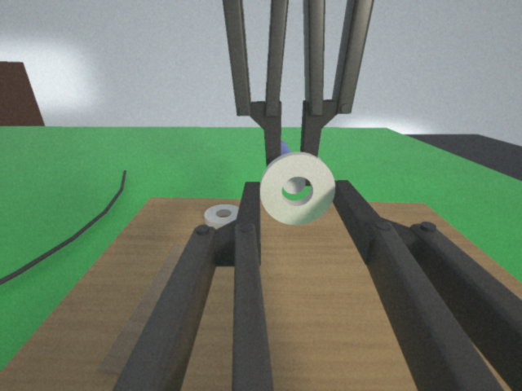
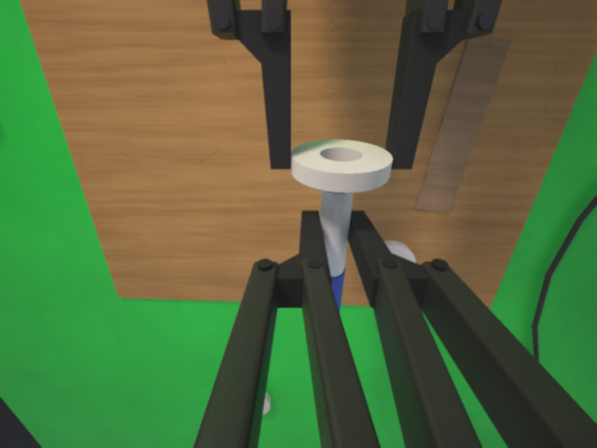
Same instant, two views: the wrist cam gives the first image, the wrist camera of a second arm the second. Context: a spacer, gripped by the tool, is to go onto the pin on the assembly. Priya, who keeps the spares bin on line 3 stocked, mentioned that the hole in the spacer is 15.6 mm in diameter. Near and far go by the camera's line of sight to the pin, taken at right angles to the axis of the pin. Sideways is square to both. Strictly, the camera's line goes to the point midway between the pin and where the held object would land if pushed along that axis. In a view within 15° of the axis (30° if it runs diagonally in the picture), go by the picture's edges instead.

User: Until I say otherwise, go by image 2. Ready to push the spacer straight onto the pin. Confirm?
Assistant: Yes. It's lined up and straight, so slide it straight on.
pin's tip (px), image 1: (293, 183)
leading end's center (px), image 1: (295, 187)
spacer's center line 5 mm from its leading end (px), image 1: (296, 190)
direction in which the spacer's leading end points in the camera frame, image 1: [0.01, -0.35, 0.93]
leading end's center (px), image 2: (339, 171)
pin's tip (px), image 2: (337, 187)
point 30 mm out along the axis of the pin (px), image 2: (345, 107)
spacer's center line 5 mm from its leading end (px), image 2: (340, 159)
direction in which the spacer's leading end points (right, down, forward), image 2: [0.00, 0.84, 0.53]
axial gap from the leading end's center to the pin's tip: 7 mm
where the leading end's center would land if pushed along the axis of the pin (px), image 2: (337, 187)
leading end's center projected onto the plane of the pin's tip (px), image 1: (293, 183)
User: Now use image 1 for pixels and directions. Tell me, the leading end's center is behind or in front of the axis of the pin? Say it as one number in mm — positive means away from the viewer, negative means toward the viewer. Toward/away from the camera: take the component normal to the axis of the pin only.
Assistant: 0
